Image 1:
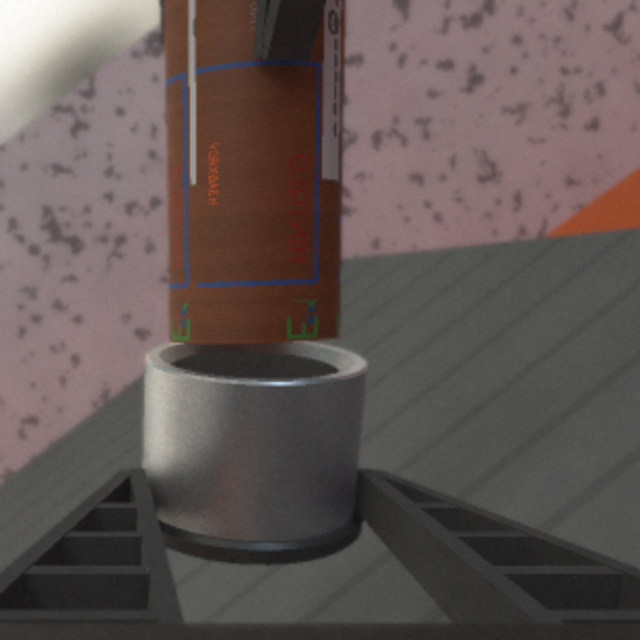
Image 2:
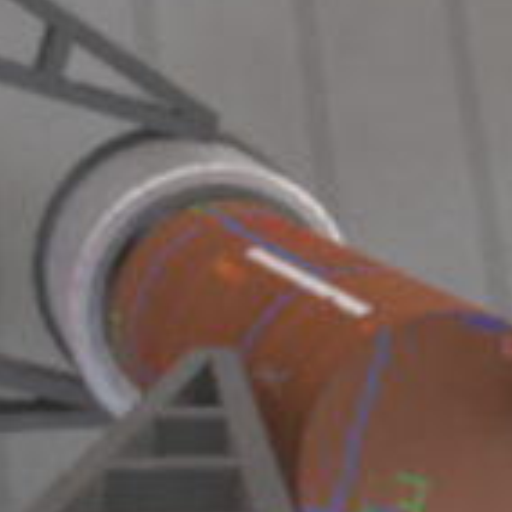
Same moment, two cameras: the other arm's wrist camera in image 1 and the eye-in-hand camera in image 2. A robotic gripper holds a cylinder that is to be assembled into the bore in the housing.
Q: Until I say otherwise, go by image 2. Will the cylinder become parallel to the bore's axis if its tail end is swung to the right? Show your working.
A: Tip at (218, 312)
50 mm back along its center line: (429, 451)
If it were straight, that would be at (342, 452)
The difference has a component of 89.1 px to the right
At about 11.88 px/mm, that's 89.1 / 11.88 = 7.5 mm
Its tail end leans asin(7.5 / 50) = 9° that way, so its tip points to the left
Final answer: No
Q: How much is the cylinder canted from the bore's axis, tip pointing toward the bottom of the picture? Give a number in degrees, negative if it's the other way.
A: -1
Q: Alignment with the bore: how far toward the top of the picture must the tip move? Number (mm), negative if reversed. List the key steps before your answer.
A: Tip at (218, 312), bore at (214, 311)
Gap along the axis ≈ 2.7 mm
Pushed straight in, it lands at (213, 306)
Its miss has a component of 4.4 px toward the top of the picture
Scale that way ≈ 8.85 px/mm
Offset = 4.4 / 8.85 = 0.5 mm
Final answer: -0.5
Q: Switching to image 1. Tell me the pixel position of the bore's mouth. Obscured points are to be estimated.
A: (255, 357)
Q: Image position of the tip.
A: (253, 338)
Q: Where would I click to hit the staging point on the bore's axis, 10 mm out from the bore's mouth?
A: (259, 288)
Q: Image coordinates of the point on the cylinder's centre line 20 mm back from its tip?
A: (253, 196)
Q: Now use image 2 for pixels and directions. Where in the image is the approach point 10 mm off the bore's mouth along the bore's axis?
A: (233, 332)
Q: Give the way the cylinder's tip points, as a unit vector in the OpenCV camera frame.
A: [-0.30, -0.26, 0.92]
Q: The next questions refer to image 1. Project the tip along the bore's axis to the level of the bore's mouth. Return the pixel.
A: (252, 357)
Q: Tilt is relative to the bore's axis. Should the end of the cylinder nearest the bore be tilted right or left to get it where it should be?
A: left
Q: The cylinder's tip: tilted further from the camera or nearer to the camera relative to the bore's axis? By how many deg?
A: 8° nearer
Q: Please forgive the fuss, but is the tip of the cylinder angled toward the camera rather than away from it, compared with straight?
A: Yes
